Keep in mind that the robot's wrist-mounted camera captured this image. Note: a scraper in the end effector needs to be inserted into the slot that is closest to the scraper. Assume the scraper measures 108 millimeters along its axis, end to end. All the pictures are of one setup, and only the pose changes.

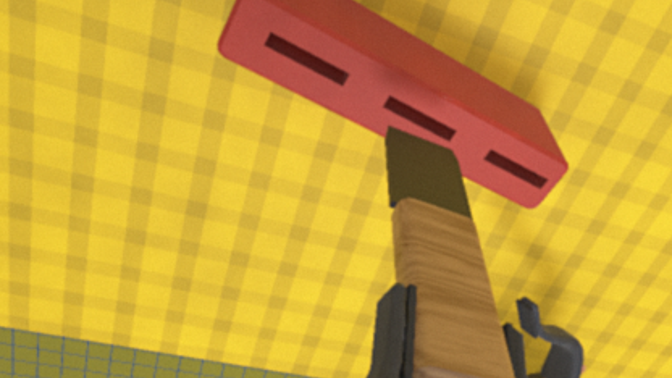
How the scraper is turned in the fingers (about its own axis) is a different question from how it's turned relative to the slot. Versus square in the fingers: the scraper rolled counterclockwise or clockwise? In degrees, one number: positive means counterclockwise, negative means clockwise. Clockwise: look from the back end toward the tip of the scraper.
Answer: 6
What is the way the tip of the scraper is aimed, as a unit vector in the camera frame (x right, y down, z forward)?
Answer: [-0.12, -0.60, 0.79]

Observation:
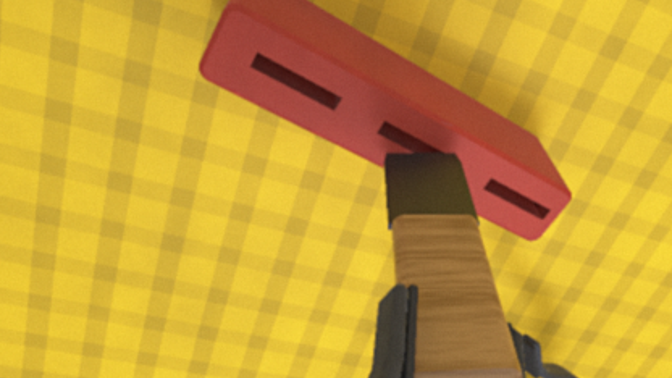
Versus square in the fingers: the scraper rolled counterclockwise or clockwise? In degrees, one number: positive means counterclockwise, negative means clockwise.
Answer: 29
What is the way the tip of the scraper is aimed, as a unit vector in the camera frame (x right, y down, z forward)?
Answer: [-0.12, -0.54, 0.83]

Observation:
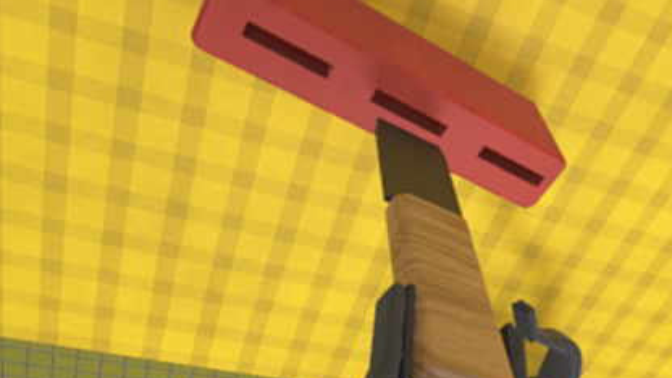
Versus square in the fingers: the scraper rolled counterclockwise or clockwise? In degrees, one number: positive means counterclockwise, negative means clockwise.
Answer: 0
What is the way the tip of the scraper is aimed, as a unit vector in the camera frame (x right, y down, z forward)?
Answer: [-0.16, -0.61, 0.77]

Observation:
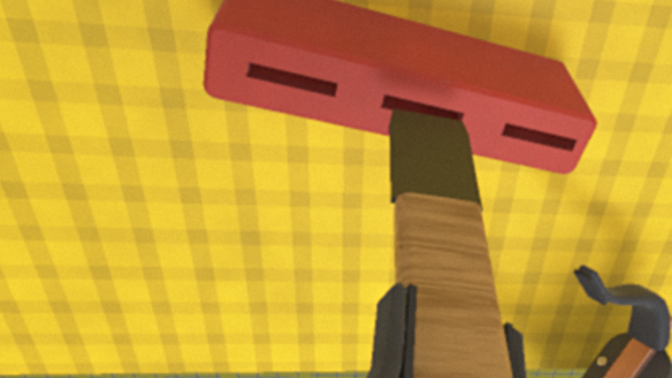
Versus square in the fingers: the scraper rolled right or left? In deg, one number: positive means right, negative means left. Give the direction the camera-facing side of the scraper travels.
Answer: -19
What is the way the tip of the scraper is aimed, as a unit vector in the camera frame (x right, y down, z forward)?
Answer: [-0.08, -0.67, 0.74]

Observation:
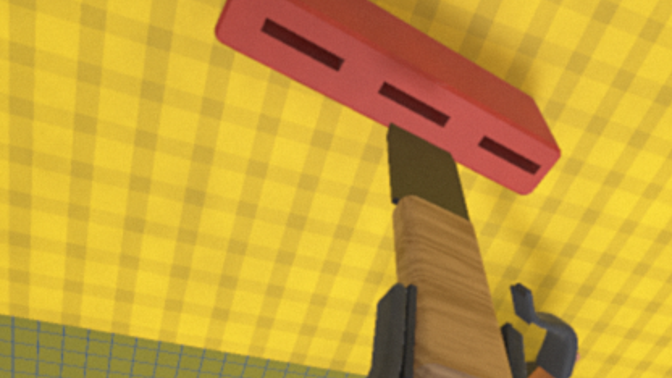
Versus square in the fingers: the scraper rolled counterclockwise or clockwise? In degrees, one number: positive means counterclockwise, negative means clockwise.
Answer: 0
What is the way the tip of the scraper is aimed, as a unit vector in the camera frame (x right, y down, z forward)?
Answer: [-0.12, -0.60, 0.79]

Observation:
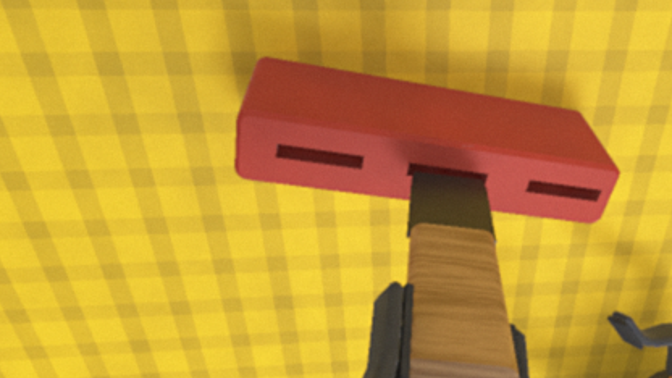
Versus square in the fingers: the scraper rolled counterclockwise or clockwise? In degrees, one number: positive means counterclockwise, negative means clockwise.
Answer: 24
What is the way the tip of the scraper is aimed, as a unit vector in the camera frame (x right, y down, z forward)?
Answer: [-0.03, -0.46, 0.89]

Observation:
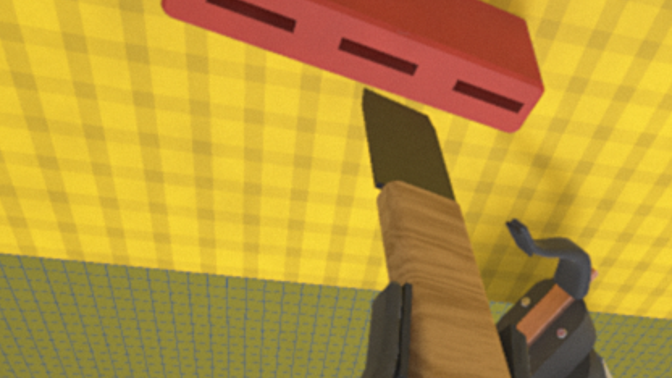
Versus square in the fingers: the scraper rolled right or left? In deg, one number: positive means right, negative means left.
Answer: 0
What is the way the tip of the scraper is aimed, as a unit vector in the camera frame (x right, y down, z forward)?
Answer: [-0.19, -0.71, 0.68]

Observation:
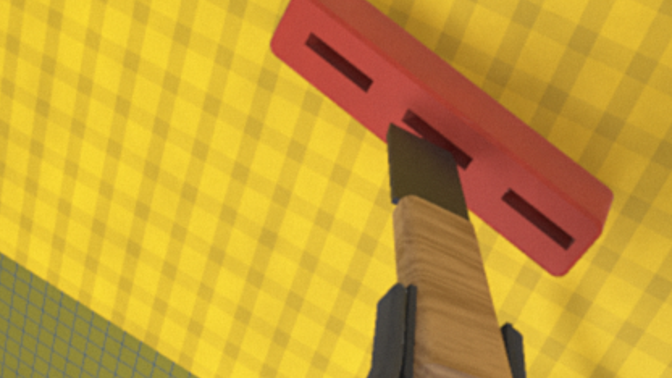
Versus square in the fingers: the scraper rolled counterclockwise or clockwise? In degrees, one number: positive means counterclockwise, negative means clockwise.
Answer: 0
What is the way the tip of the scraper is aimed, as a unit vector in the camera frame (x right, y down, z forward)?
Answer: [-0.12, -0.60, 0.79]
